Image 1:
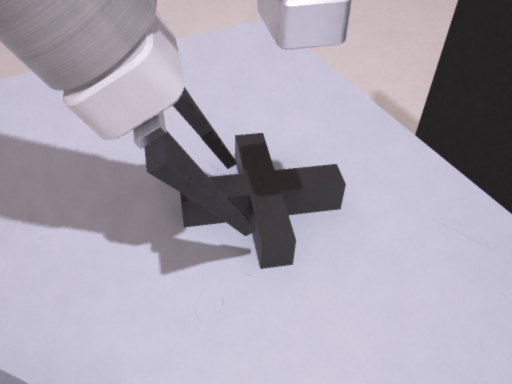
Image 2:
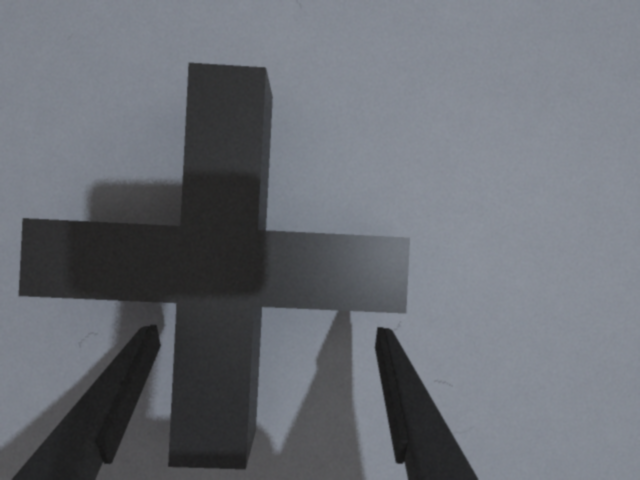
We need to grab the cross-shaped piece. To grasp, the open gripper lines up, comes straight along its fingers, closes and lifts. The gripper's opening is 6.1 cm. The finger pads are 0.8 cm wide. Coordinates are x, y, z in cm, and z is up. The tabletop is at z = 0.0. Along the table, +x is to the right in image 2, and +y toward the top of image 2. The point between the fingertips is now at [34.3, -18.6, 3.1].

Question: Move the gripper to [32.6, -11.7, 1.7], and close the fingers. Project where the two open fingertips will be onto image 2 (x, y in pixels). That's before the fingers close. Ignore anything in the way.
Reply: [119, 102] and [316, 107]

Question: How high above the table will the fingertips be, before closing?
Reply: 1.7 cm

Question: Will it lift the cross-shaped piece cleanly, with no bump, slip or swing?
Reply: Yes.
